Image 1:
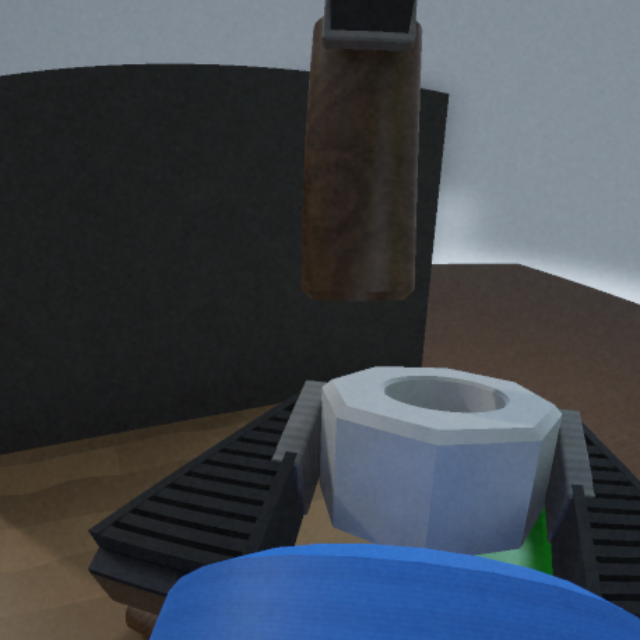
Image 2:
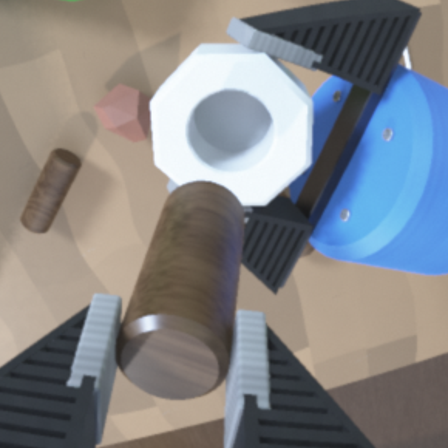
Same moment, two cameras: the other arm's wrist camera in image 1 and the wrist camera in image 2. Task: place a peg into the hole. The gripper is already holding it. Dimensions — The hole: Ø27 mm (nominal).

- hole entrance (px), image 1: (445, 392)
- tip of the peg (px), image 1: (358, 298)
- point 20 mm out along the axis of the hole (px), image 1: (455, 301)
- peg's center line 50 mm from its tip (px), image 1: (365, 76)
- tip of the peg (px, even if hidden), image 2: (204, 214)
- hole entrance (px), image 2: (231, 132)
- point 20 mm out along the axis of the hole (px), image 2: (229, 153)
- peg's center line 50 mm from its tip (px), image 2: (179, 323)
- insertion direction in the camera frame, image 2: [0.14, -0.55, 0.82]
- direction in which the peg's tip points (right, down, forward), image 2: [0.17, -0.60, 0.78]
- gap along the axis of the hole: 19 mm
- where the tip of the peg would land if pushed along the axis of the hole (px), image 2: (208, 189)
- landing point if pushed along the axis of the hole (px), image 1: (351, 381)
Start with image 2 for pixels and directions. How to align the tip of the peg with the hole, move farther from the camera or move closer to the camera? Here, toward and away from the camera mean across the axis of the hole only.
closer
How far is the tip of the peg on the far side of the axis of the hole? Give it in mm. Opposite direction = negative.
20
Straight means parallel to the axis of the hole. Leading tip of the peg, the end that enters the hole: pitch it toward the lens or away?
Away
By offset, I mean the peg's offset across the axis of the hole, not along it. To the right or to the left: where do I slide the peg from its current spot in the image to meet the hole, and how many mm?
To the right, 5 mm
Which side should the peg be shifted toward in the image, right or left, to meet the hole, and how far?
Right, 5 mm
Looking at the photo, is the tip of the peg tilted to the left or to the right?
To the right.
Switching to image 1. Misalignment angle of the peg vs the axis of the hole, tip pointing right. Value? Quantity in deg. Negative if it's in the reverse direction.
4
